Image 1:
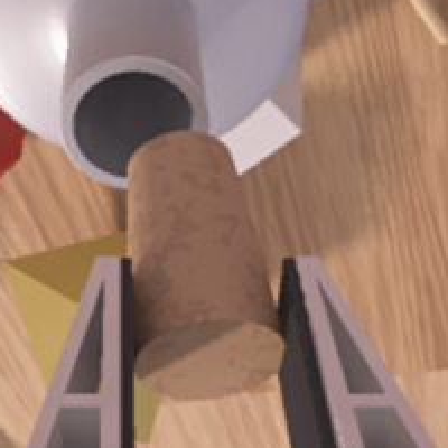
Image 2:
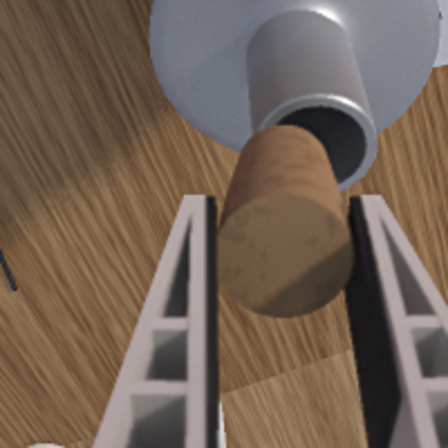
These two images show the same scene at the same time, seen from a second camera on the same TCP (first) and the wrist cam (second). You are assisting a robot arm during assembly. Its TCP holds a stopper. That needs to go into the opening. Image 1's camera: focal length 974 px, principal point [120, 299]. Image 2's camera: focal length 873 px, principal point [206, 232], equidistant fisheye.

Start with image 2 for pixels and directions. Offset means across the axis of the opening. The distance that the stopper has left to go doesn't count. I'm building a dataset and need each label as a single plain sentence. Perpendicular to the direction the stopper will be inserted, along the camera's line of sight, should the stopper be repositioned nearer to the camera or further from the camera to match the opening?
It should be repositioned further from the camera.
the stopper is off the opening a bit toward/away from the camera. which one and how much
toward, 3 mm
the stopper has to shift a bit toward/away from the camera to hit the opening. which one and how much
away, 3 mm
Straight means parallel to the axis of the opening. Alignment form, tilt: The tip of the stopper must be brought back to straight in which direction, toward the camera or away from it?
The tip must be brought back 15° toward the camera.
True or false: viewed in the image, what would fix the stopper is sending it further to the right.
True
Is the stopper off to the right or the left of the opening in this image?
The left
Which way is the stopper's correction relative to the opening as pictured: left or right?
Right
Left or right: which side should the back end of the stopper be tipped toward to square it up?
Right
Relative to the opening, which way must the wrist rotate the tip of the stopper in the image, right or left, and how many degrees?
Left, 2 degrees
